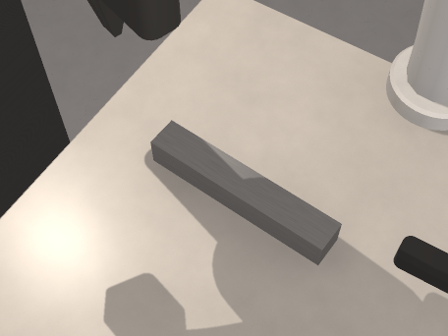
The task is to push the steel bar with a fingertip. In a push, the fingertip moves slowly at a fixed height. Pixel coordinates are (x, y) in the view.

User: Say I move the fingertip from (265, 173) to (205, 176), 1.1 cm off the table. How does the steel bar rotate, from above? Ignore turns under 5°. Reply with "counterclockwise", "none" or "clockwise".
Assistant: counterclockwise
